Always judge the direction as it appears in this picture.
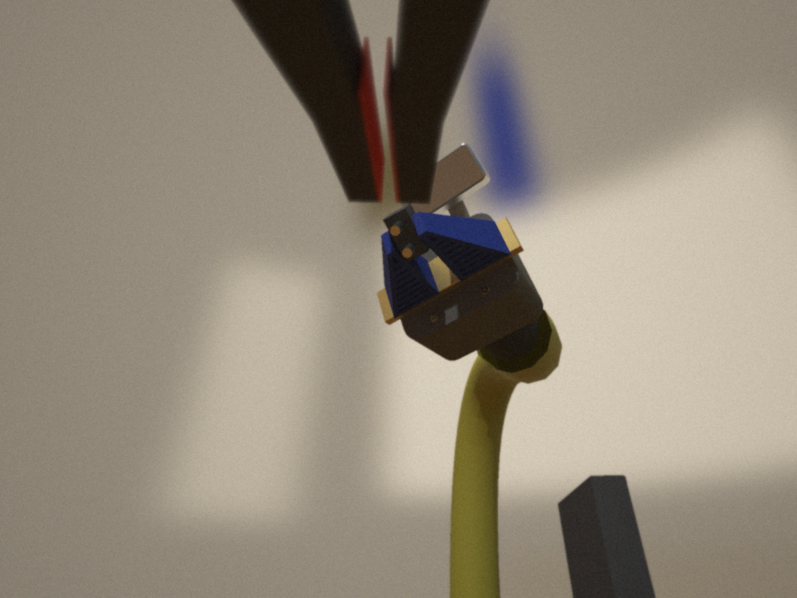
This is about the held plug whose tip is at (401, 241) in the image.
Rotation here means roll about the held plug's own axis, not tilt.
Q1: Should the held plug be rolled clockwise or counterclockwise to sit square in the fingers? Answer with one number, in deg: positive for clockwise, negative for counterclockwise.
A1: -4
